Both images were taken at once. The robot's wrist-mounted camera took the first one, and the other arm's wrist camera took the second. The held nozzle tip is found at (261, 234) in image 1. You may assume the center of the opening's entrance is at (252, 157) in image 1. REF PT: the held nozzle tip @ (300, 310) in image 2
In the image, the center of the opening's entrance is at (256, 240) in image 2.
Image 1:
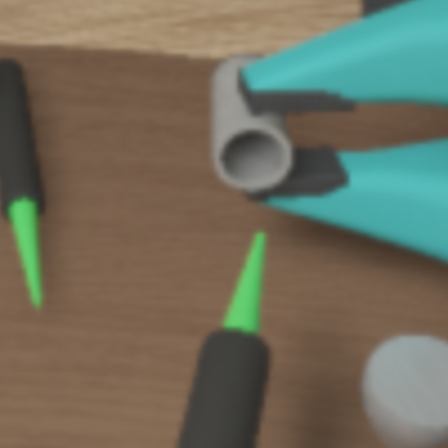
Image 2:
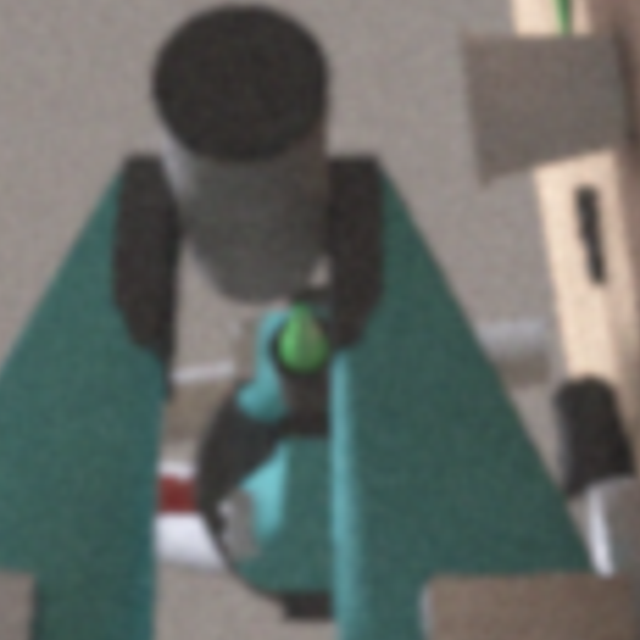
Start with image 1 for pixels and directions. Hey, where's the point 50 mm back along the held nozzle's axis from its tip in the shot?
(227, 395)
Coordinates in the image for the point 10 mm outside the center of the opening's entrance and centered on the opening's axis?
(254, 179)
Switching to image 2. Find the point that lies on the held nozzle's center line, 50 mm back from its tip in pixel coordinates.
(305, 357)
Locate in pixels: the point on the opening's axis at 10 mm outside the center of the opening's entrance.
(259, 268)
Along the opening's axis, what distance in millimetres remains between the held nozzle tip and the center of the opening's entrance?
24 mm
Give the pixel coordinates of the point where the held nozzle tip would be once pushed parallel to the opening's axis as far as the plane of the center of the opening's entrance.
(298, 246)
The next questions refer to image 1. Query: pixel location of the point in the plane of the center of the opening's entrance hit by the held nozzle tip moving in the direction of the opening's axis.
(256, 177)
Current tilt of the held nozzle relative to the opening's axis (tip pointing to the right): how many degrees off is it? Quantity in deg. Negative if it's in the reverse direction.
+9
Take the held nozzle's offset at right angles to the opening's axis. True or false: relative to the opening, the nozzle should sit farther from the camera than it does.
False
